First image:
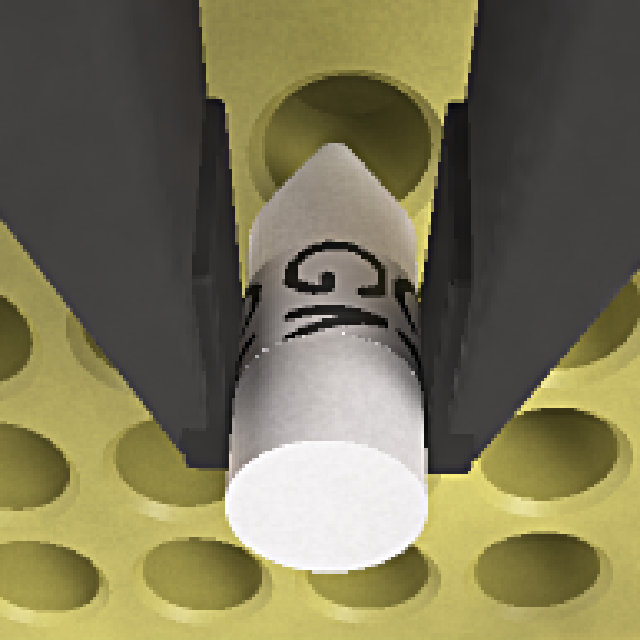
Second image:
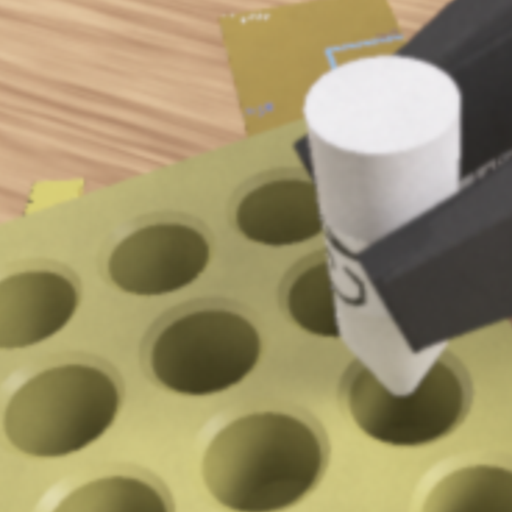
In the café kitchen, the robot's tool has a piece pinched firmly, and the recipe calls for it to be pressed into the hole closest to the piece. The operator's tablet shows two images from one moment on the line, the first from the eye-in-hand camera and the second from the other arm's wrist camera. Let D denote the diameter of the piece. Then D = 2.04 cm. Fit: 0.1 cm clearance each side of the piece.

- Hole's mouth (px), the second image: [405, 391]
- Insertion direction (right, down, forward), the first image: [0.06, -0.73, 0.68]
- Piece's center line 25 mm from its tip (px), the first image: [331, 281]
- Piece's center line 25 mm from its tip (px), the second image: [395, 293]
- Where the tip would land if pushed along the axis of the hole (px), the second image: [401, 385]
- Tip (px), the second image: [401, 384]
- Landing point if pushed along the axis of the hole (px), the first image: [334, 158]
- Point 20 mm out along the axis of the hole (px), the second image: [400, 320]
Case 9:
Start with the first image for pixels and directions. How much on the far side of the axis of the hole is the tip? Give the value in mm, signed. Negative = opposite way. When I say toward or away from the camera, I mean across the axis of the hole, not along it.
0.0
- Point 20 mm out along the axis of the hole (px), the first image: [345, 254]
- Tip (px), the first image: [334, 159]
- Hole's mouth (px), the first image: [347, 158]
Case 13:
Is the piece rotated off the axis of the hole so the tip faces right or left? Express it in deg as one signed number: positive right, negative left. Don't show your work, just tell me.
0
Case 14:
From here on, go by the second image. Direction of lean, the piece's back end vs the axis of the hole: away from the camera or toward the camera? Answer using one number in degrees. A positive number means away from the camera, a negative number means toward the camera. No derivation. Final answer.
0
